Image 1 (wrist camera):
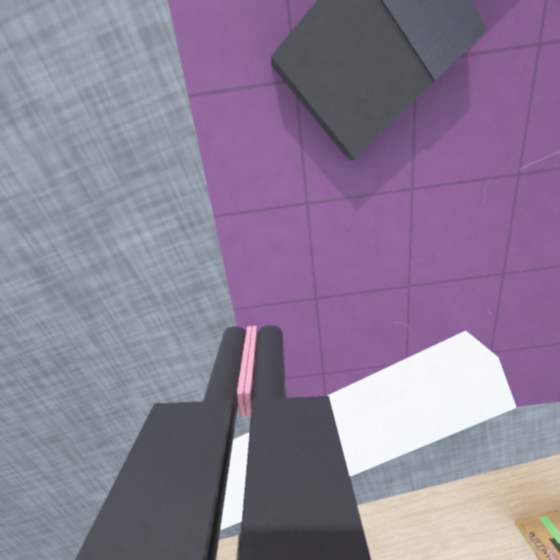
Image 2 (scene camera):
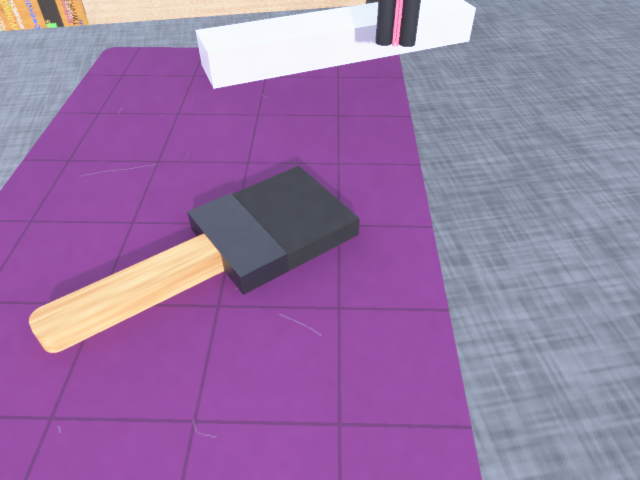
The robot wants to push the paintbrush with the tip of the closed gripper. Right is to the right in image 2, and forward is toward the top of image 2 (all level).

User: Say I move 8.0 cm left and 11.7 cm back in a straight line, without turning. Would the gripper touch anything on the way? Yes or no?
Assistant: No
